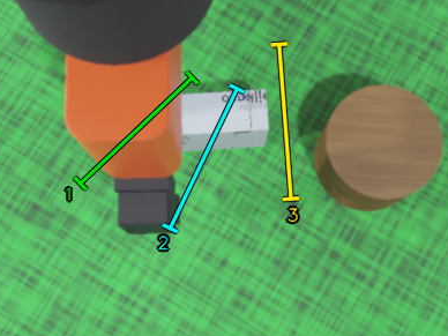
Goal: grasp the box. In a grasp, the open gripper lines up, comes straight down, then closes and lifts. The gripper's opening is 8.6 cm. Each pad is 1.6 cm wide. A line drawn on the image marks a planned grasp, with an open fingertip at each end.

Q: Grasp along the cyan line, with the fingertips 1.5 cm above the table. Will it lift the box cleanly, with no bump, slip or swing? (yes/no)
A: yes
